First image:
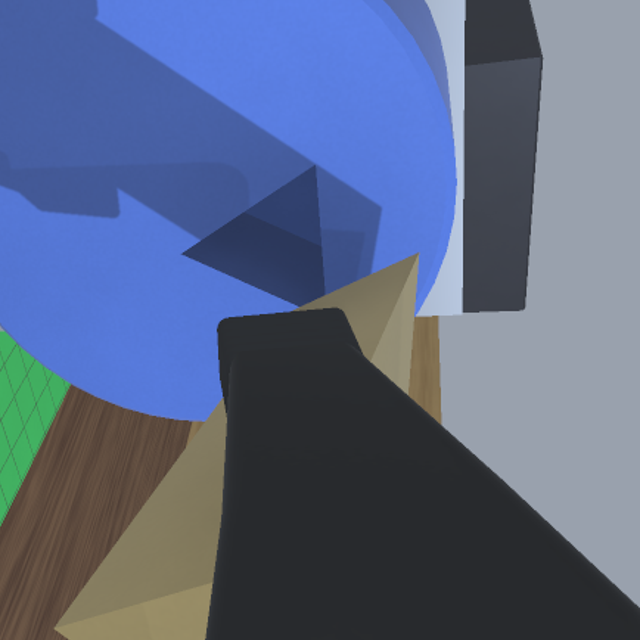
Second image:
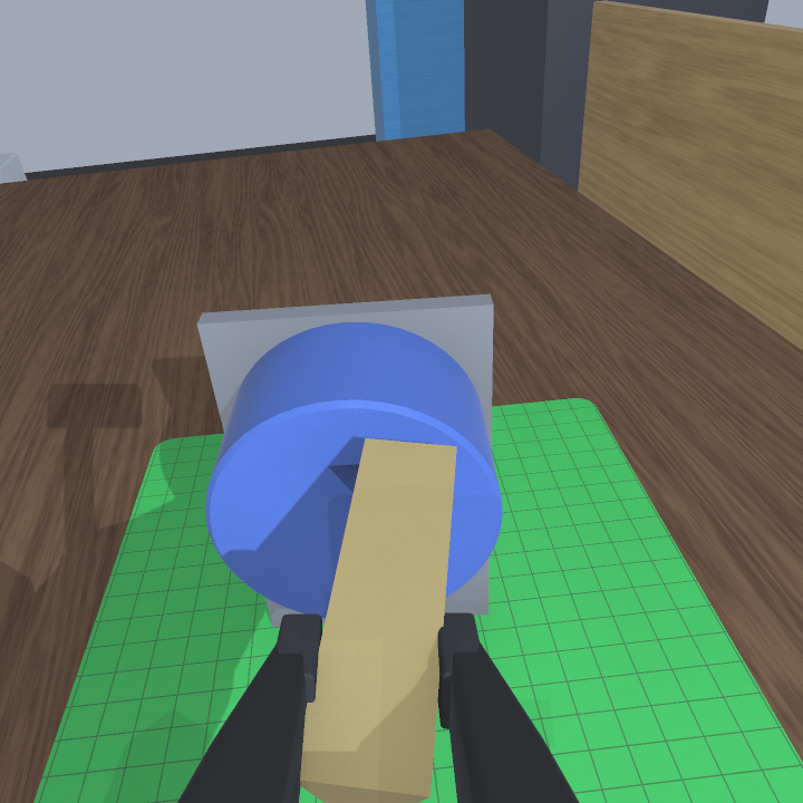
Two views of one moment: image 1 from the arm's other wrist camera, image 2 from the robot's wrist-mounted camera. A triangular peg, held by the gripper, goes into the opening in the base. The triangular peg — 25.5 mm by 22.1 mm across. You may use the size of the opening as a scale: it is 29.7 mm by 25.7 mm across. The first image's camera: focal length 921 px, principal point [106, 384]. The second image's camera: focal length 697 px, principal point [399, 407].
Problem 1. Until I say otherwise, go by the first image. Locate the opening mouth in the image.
[273, 248]

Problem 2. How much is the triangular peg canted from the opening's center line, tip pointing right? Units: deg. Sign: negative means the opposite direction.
9

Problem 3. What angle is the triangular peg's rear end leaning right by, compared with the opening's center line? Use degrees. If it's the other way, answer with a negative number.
-9

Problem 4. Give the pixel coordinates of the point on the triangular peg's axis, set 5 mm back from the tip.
[363, 332]

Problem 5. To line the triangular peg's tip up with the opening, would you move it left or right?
left

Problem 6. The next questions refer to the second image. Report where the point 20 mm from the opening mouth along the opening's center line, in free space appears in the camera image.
[378, 530]

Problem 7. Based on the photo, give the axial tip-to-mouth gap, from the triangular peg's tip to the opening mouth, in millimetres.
10.0

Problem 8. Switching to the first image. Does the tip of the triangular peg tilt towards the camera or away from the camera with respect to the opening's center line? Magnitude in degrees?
7 degrees away

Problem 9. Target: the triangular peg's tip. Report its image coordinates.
[368, 321]

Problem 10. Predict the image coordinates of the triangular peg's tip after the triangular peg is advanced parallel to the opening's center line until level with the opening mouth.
[371, 295]

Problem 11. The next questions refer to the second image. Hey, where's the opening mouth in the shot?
[378, 484]

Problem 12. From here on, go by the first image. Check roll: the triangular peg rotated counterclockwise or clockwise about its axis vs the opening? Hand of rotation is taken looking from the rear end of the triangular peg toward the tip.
clockwise

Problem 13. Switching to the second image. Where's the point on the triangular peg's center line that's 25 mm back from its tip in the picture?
[400, 530]

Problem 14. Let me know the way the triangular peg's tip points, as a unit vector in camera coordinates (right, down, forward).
[0.11, -0.66, 0.75]

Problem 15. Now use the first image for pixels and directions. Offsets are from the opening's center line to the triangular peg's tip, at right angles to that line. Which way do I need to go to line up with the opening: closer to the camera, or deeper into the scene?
Closer to the camera.

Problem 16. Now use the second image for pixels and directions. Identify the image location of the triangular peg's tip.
[410, 460]

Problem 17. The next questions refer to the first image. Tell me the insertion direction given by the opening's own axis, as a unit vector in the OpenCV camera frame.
[0.27, -0.53, 0.80]

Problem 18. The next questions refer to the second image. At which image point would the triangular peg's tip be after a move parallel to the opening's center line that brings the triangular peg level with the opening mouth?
[409, 439]

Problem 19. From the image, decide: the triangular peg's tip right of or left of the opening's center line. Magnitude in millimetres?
9.5 mm right

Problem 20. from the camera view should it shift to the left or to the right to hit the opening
to the left
